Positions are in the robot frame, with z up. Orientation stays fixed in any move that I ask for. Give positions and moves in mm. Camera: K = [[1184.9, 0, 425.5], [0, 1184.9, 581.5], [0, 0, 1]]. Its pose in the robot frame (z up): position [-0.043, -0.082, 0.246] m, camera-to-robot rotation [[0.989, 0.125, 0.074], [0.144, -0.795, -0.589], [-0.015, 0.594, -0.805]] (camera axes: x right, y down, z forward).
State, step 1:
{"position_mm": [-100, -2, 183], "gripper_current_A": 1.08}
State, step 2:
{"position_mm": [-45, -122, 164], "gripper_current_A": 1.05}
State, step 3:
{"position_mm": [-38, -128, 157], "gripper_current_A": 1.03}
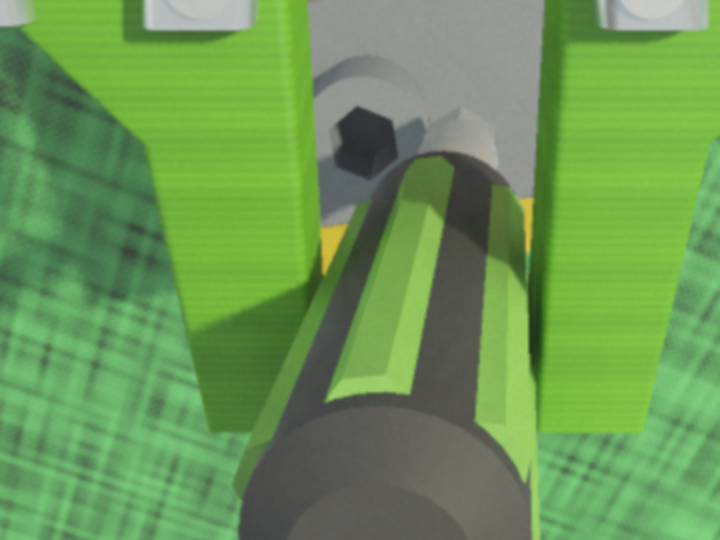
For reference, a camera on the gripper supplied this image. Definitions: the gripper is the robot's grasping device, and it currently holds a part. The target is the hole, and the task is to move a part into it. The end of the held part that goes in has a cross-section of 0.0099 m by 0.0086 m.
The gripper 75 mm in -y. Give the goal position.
[-38, -203, 157]
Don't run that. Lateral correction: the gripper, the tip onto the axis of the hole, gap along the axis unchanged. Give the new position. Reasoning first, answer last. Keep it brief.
Now at [-38, -128, 157]
Move by [-13, -4, 0]
x: -38 - 13 = -51
y: -128 - 4 = -132
z: 157 + 0 = 157
Answer: [-51, -132, 157]
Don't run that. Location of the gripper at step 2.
[-45, -122, 164]
